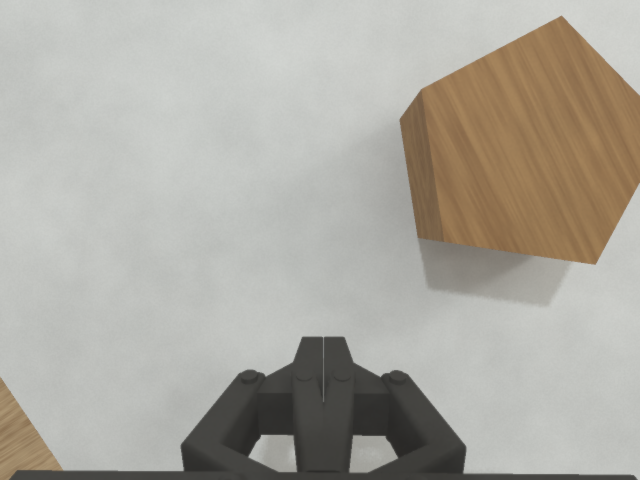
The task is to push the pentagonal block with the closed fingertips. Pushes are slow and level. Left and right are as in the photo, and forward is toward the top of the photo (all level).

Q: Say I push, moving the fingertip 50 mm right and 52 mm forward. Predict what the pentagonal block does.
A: It slides along with almost no turn.
